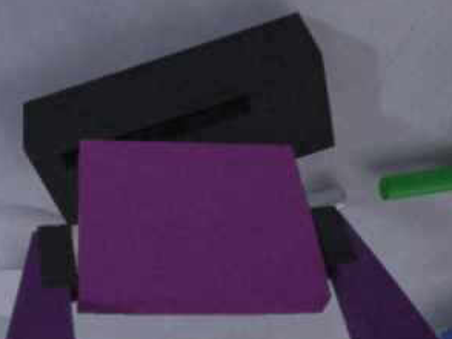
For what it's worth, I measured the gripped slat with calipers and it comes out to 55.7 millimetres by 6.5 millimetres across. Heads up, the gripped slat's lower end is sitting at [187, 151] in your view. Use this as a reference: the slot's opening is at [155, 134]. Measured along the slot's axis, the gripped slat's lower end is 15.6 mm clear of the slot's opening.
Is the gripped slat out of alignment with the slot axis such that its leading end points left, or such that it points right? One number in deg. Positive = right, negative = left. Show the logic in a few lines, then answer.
Leading end at [187, 151]
30 mm back along its center line: [199, 244]
If it were straight, that would be at [208, 241]
The difference has a component of 9.1 px left
At about 4.35 px/mm, that's 9.1 / 4.35 = 2.1 mm
Its rear end leans asin(2.1 / 30) = 4° that way, so its leading end points right
Answer: 4
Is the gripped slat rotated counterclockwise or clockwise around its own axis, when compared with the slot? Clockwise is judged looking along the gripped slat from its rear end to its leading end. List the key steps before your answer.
Across its leading end, its midline runs from [79, 148] to [288, 153]
Matched to the slot, that would run from [85, 176] to [290, 123]
So it's rolled about 22° clockwise
Answer: clockwise
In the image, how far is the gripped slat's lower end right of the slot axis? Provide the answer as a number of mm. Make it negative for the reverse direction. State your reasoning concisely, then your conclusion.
Leading end at [187, 151], slot at [155, 134]
Gap along the axis ≈ 15.6 mm
Pushed straight in, it lands at [177, 111]
Its miss has a component of 26.1 px right
Scale that way ≈ 3.57 px/mm
Offset = 26.1 / 3.57 = 7.3 mm
Answer: 7.3
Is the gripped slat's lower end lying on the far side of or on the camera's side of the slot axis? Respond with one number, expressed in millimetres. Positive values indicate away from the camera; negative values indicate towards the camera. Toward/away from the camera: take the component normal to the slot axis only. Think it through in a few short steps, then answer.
Leading end at [187, 151], slot at [155, 134]
Gap along the axis ≈ 15.6 mm
Pushed straight in, it lands at [177, 111]
Its miss has a component of 17.2 px towards the camera
Scale that way ≈ 2.63 px/mm
Offset = 17.2 / 2.63 = 6.5 mm
Answer: -6.5
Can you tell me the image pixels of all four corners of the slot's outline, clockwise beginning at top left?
[58, 155], [247, 95], [252, 113], [67, 170]
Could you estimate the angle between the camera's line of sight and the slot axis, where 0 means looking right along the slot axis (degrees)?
44 degrees
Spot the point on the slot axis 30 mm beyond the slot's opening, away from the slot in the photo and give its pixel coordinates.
[171, 215]
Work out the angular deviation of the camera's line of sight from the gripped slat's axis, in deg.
46 degrees
